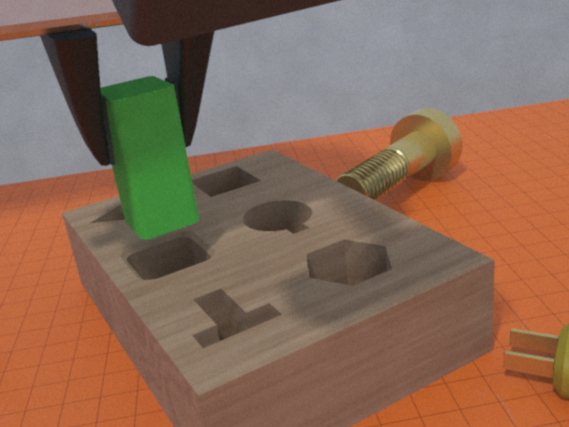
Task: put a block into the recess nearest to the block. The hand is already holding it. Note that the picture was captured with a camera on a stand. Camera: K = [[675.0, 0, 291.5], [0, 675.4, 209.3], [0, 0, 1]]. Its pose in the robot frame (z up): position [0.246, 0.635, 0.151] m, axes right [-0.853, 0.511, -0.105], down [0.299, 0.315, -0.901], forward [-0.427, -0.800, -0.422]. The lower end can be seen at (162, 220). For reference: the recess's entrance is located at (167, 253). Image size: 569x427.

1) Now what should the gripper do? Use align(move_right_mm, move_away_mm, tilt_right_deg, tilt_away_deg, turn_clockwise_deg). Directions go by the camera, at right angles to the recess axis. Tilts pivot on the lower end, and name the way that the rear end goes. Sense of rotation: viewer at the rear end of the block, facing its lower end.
align(-0.5, -0.3, 0, 0, 0)
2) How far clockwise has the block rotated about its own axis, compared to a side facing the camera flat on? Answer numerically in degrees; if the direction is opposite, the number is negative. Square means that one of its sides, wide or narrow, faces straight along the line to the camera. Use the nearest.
-16
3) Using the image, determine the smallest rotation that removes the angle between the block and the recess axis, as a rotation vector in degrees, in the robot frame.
[0, 0, 0]
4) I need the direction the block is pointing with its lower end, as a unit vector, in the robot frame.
[-0.01, 0.00, -1.00]
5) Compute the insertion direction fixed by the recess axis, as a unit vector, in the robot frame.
[0.00, 0.00, -1.00]
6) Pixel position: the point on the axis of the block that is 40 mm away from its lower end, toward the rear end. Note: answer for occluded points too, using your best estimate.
(138, 114)
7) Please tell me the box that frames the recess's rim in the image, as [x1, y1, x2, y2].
[122, 230, 214, 280]
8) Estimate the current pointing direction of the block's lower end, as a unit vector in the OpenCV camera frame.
[0.11, 0.90, 0.43]
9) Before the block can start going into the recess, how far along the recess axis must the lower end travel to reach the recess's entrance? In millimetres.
13.3 mm
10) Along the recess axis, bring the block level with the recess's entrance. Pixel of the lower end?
(168, 253)
